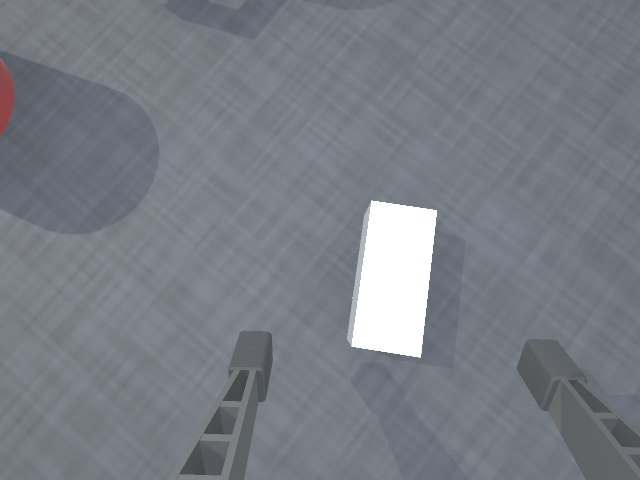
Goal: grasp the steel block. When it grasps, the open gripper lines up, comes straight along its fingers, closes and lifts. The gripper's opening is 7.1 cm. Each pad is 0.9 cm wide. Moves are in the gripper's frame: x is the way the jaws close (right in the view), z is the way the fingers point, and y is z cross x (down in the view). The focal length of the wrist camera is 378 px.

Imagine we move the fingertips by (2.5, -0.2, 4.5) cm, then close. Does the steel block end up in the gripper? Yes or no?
Yes
